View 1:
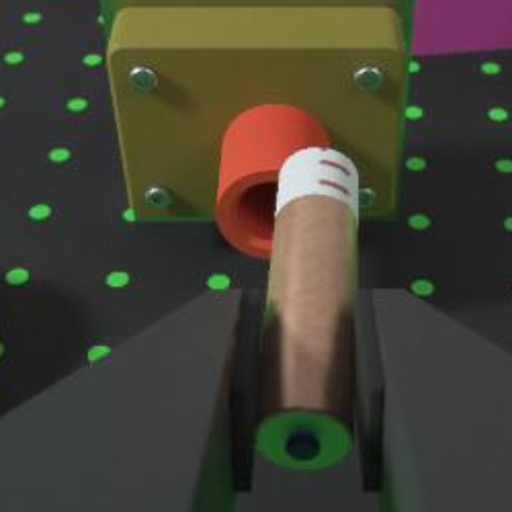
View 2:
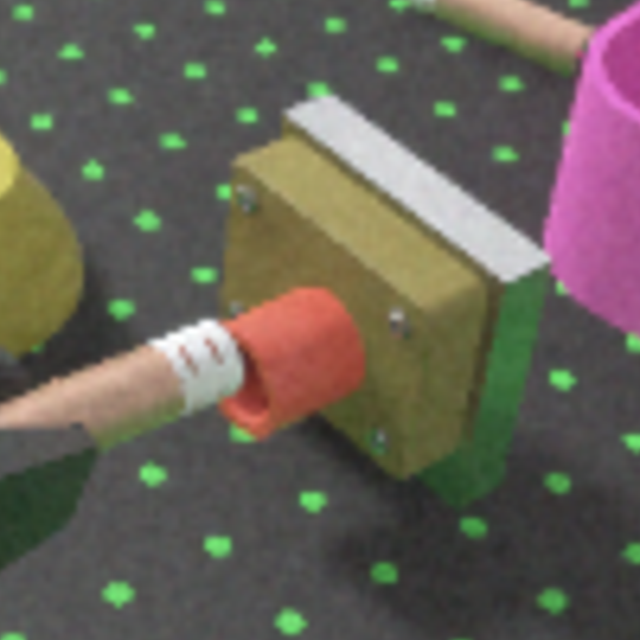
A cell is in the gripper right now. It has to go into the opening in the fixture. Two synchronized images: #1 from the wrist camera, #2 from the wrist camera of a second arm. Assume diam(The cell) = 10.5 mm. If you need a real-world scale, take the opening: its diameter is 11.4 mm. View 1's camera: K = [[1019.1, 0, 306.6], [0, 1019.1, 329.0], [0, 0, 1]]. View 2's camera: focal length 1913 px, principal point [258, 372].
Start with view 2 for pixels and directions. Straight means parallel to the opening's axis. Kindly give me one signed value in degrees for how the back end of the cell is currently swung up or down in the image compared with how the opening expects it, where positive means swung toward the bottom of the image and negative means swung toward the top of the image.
-2°
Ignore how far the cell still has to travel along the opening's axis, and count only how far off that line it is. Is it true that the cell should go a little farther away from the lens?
Yes
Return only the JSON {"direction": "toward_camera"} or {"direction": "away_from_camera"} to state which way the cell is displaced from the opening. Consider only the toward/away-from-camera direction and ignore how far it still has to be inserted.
{"direction": "toward_camera"}
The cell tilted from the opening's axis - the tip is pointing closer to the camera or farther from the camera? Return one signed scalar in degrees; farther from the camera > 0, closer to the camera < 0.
-2
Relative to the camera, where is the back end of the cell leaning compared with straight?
Away from the camera
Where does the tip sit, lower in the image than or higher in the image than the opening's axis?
Higher
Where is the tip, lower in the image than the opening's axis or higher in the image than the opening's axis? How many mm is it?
Higher, 4.3 mm
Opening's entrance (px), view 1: [274, 216]
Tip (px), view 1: [319, 178]
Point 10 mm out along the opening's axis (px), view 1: [272, 261]
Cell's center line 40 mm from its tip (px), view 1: [304, 411]
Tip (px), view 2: [222, 356]
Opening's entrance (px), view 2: [239, 382]
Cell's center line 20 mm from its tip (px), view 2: [97, 409]
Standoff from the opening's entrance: 9.6 mm
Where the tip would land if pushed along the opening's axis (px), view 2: [276, 331]
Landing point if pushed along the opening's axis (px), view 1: [318, 135]
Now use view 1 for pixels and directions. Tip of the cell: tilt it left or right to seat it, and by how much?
Left by 3°
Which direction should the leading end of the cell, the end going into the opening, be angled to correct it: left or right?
left
